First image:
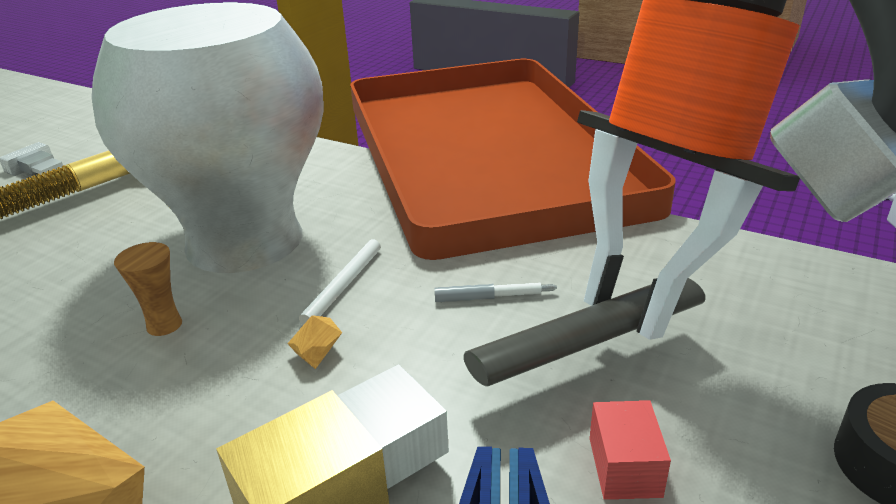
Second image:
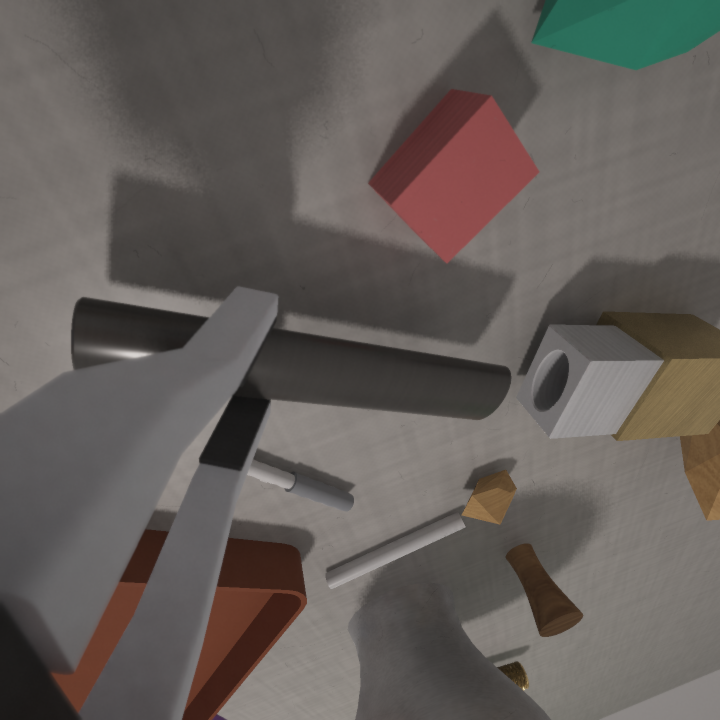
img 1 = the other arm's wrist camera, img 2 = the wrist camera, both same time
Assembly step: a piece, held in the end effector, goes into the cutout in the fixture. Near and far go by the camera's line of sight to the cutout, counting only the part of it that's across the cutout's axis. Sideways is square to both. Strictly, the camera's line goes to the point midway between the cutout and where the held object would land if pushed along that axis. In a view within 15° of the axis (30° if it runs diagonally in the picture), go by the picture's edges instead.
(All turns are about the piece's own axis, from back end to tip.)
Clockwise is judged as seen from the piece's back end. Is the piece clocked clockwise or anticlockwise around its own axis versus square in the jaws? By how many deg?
Clockwise, 11°
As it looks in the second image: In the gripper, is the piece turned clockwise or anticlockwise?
Clockwise
